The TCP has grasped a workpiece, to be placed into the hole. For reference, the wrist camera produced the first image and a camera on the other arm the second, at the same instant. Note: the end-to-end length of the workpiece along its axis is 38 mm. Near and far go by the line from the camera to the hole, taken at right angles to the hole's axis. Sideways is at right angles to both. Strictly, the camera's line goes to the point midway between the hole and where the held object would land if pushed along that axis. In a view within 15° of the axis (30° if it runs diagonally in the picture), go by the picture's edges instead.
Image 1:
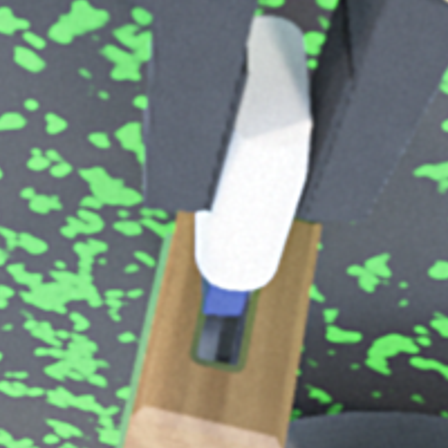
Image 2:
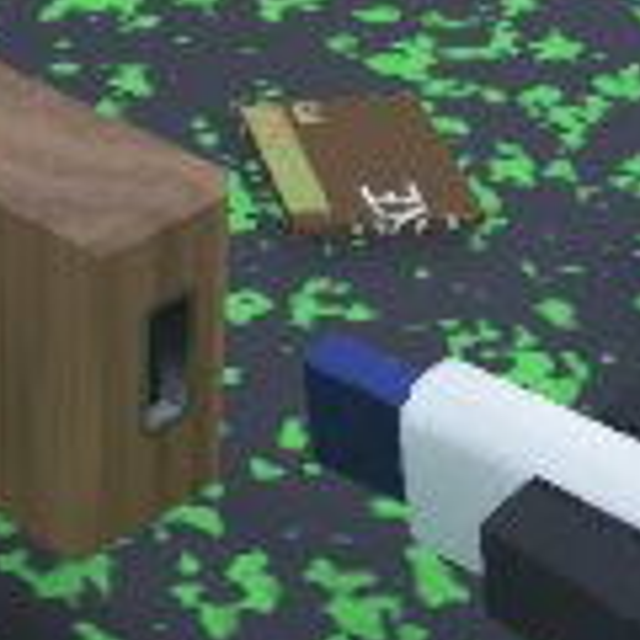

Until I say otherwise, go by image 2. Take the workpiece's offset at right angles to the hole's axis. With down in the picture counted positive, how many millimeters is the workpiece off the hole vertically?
-3.8 mm
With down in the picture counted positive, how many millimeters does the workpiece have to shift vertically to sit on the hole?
3.8 mm
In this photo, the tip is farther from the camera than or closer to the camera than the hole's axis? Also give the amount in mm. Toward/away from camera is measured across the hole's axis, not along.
farther, 0.1 mm
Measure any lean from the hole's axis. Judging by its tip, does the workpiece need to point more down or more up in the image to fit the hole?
up
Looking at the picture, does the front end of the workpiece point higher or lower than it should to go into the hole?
lower
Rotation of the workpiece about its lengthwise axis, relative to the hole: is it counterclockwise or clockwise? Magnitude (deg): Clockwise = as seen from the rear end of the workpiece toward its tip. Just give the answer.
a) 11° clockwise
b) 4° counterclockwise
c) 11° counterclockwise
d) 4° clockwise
c
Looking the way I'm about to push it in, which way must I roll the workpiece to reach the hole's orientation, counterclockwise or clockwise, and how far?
Clockwise, 11°.
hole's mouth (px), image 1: x=225, y=319
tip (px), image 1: x=220, y=270
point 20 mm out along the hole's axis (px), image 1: x=251, y=237
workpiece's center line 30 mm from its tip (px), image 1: x=258, y=125
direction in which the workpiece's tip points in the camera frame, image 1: [0.00, 0.51, 0.86]
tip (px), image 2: x=322, y=396
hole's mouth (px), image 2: x=168, y=362
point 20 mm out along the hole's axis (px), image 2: x=337, y=454
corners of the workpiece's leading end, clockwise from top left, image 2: x=299, y=358, x=332, y=329, x=344, y=432, x=312, y=461
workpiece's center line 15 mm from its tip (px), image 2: x=462, y=464
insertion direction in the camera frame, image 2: [-0.69, -0.34, 0.64]
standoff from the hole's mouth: 15.9 mm
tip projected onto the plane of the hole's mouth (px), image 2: x=188, y=325
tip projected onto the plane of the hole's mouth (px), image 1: x=201, y=333
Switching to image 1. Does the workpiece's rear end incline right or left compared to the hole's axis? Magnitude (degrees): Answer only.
left, 1°
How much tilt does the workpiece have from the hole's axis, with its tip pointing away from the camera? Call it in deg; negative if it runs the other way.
1
